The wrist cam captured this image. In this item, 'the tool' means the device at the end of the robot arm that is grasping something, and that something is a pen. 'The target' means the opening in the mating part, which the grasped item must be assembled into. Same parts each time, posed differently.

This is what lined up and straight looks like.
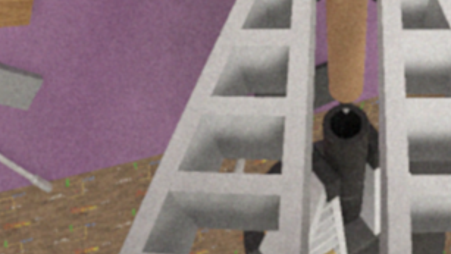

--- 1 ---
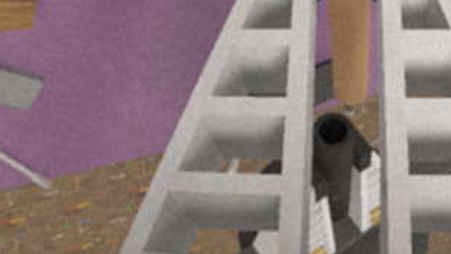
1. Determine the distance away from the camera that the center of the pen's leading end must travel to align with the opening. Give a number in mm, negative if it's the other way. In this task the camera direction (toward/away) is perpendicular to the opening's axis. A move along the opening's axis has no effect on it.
6

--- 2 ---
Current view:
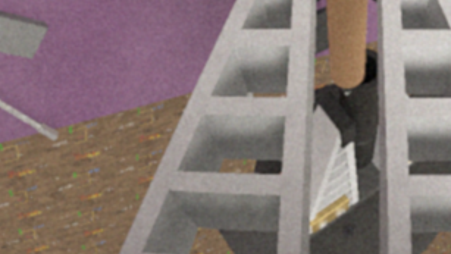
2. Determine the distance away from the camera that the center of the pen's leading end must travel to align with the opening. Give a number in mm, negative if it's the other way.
7

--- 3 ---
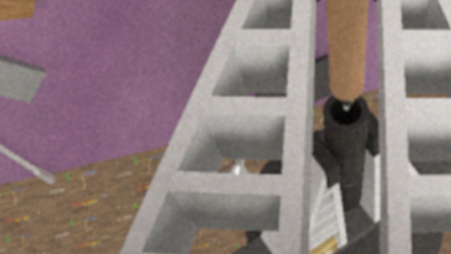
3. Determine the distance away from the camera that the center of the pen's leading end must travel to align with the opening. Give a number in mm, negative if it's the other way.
4

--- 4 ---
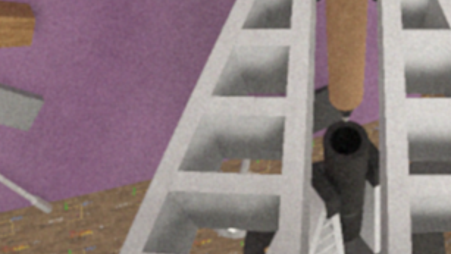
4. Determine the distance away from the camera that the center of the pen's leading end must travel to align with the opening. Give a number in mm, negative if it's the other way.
0
